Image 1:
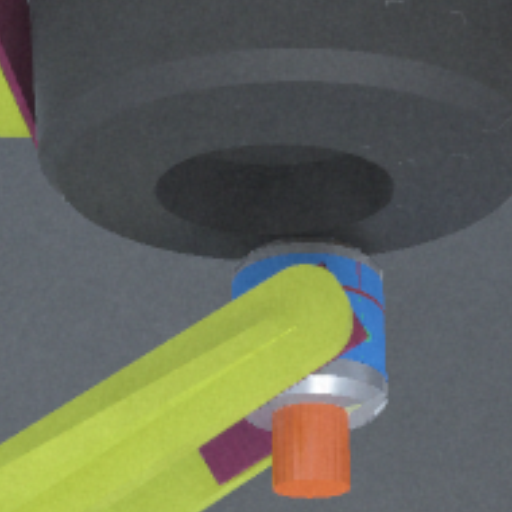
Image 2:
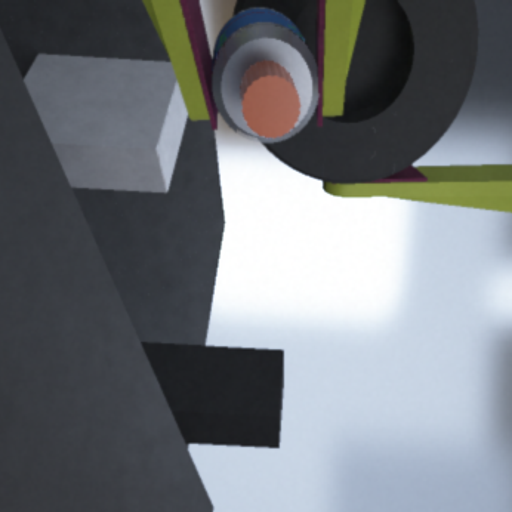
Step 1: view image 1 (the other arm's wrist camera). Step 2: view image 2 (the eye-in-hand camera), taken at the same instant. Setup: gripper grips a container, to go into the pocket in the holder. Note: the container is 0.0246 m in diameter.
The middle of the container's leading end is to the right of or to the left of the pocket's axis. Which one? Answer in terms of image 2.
left

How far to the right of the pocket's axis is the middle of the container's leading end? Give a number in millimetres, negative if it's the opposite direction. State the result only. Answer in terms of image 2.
-23.5

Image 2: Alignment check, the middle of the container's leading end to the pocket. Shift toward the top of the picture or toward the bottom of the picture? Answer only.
up

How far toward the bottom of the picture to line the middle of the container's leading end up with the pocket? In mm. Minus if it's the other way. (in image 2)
-0.7

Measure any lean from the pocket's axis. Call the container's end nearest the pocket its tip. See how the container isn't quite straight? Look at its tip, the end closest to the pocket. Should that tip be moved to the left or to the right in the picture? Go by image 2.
Right

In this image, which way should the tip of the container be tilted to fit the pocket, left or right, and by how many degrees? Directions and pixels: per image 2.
Right, 11 degrees
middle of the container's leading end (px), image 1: [306, 269]
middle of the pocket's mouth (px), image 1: [276, 195]
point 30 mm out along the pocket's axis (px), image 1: [285, 415]
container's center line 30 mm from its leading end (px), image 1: [310, 447]
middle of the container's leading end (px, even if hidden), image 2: [260, 62]
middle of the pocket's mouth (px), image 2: [350, 57]
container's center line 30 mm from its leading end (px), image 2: [269, 98]
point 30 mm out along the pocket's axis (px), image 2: [351, 91]
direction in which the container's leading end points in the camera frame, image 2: [-0.12, -0.68, 0.72]
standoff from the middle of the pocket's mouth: 3.3 mm
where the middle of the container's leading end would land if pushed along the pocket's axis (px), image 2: [262, 59]
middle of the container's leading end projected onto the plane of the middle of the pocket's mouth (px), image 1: [306, 248]
